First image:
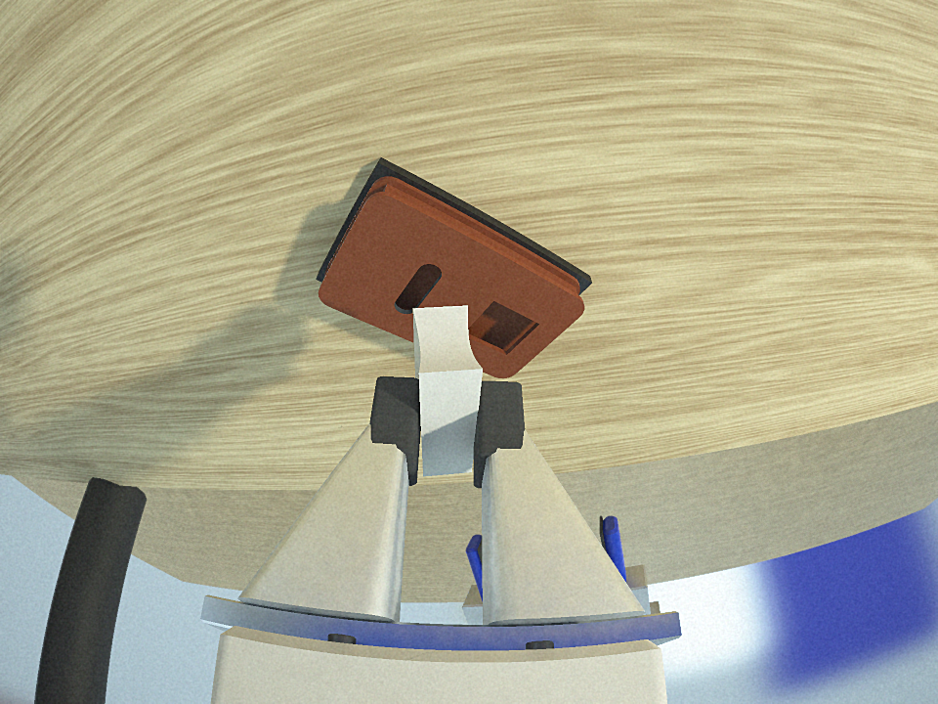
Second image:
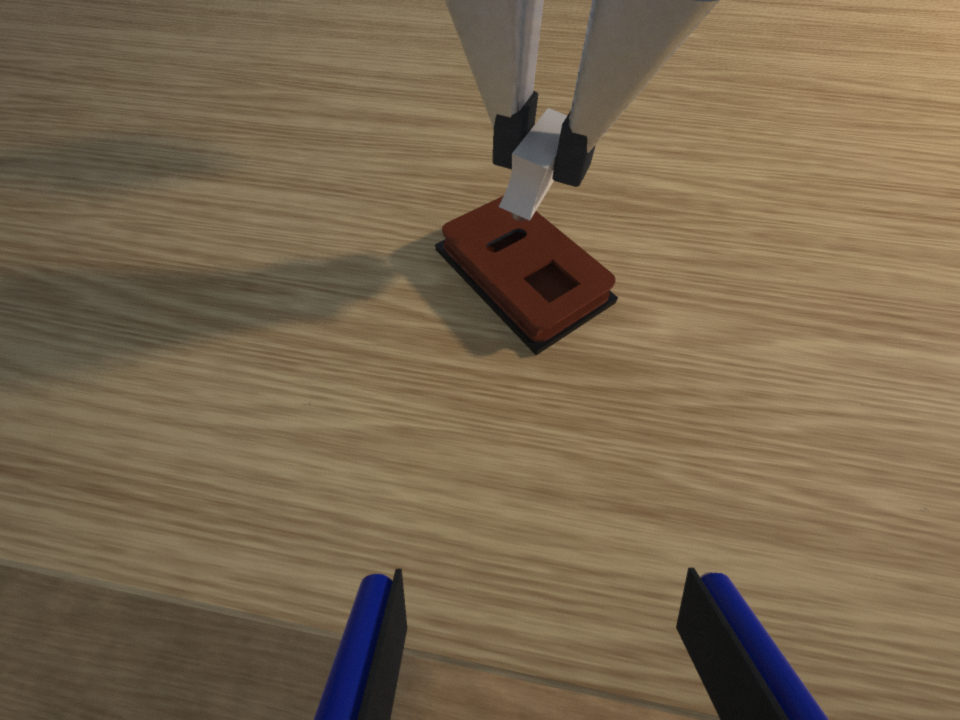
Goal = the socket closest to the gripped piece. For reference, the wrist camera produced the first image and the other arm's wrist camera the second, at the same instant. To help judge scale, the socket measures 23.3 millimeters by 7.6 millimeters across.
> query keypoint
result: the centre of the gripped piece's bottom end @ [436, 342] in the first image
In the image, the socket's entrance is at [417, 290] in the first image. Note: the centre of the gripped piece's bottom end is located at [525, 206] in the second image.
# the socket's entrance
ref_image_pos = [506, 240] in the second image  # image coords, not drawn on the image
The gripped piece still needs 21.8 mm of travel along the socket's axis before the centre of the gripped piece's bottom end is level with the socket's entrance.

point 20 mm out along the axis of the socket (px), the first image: [411, 335]
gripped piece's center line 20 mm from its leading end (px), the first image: [443, 395]
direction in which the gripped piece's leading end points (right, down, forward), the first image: [-0.15, -0.69, 0.70]
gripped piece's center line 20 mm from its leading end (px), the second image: [538, 163]
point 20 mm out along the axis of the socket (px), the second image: [509, 205]
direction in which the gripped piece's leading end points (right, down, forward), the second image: [-0.17, 0.52, 0.84]
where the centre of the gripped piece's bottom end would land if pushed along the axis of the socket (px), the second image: [520, 245]
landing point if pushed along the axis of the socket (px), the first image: [440, 292]

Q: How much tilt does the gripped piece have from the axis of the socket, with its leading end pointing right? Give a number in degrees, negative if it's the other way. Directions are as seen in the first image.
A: -8

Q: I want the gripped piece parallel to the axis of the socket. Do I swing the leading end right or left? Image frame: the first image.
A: right

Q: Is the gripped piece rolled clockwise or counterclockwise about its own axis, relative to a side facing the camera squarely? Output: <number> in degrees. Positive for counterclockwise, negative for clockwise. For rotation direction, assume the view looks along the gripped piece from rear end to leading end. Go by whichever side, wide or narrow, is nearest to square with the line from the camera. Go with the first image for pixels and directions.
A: -6

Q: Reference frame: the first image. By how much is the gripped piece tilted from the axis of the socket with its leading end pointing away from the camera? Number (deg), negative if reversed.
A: 5

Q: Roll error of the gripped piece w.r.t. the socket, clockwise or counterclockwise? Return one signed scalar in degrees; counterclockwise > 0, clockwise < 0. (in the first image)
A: 30

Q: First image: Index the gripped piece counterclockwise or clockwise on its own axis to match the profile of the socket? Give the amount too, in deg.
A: 30 degrees clockwise

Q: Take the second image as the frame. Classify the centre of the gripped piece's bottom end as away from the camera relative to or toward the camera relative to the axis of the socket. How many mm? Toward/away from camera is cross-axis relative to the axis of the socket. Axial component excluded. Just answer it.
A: 2.7 mm toward

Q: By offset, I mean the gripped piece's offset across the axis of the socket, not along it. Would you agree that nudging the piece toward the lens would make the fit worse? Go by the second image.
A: Yes

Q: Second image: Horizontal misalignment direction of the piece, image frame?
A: right
